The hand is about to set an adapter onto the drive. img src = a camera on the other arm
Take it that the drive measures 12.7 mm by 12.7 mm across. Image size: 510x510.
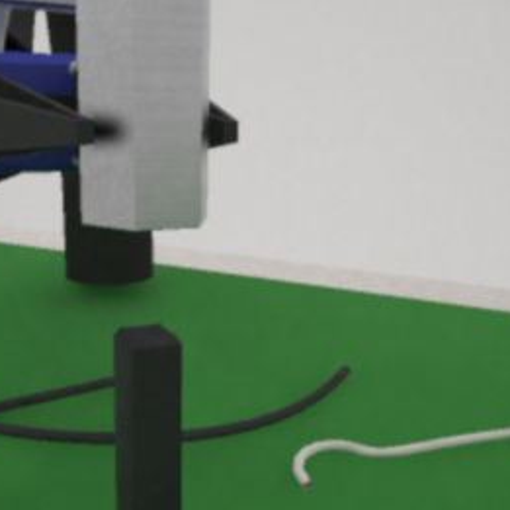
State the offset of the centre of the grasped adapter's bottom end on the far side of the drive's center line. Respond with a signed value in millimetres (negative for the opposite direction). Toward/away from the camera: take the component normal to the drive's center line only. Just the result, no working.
0.0
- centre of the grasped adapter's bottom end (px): (146, 221)
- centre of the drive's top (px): (147, 330)
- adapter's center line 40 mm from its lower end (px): (145, 30)
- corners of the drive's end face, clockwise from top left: (118, 326), (160, 322), (177, 333), (133, 339)
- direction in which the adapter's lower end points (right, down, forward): [-0.02, 0.97, 0.26]
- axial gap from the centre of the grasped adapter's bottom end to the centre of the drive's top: 25.1 mm
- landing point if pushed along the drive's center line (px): (147, 330)
